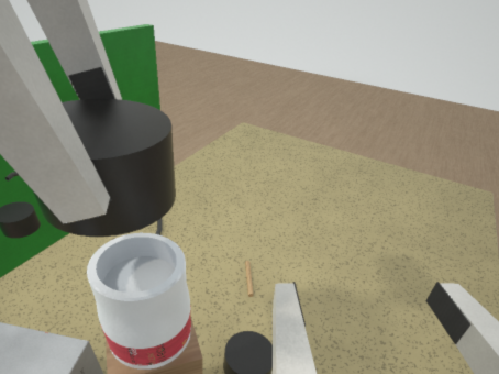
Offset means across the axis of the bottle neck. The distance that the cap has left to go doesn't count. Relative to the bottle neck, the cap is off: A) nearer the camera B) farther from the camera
B
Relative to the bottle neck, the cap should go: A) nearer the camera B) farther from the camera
A
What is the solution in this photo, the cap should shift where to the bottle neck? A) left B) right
B
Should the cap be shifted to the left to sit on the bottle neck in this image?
No
